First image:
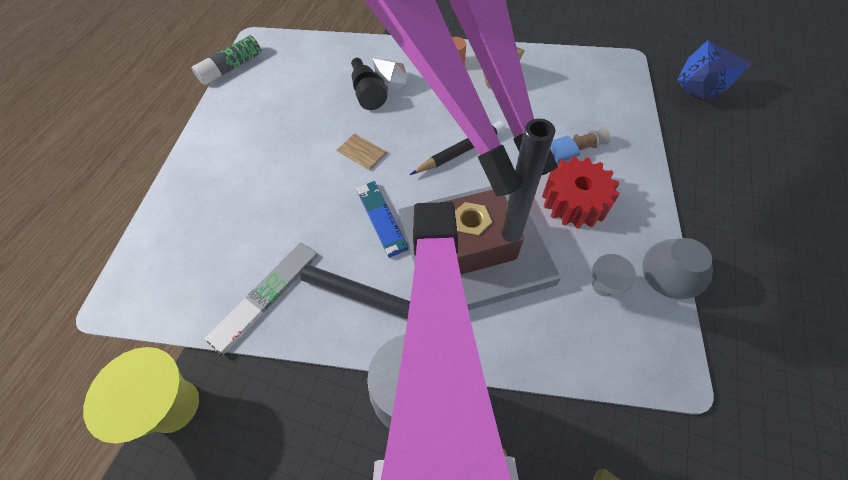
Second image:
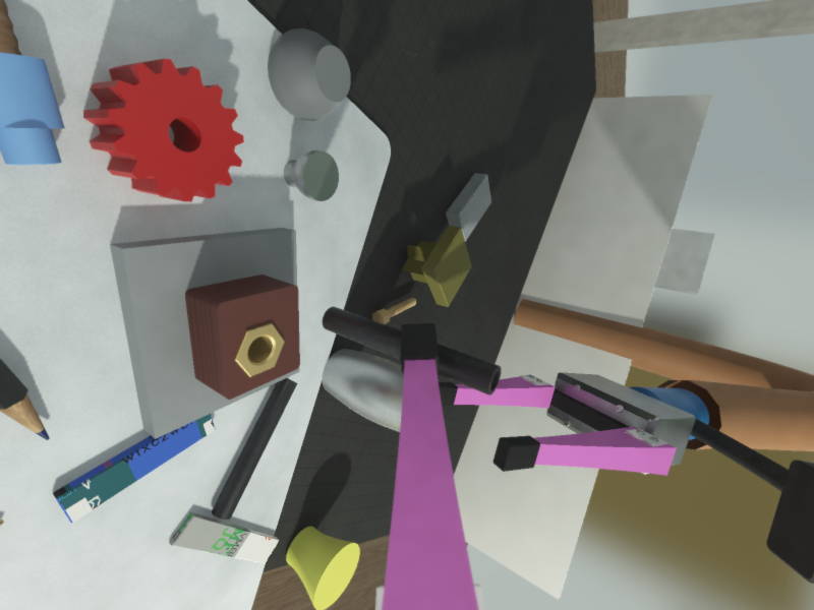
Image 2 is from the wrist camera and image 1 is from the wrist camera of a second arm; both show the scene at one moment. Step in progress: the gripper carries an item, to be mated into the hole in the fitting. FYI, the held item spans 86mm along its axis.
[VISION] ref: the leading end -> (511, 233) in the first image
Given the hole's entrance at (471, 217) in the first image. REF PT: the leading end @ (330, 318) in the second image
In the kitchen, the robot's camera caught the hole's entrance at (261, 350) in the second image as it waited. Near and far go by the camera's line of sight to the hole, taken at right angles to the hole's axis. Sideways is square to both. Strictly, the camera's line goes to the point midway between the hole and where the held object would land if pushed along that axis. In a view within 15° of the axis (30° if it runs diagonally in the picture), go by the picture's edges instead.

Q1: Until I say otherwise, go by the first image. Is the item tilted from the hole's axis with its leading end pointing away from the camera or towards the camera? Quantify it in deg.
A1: Away, 3°
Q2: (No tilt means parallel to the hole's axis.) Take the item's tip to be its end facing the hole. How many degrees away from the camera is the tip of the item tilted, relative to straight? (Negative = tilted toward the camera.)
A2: 3°
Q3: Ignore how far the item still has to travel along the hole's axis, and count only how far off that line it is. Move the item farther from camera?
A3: Yes
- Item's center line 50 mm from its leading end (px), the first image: (525, 182)
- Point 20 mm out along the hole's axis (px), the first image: (473, 199)
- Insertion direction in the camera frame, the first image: [0.03, 0.51, 0.86]
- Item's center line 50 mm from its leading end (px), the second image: (416, 350)
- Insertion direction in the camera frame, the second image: [-0.82, -0.24, 0.53]
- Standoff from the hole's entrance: 18 mm
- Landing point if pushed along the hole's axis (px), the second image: (306, 309)
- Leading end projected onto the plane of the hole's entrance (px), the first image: (507, 248)
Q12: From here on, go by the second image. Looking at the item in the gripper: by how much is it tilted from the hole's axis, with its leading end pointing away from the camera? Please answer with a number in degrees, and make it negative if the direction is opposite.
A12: -3
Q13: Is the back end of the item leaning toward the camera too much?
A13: No
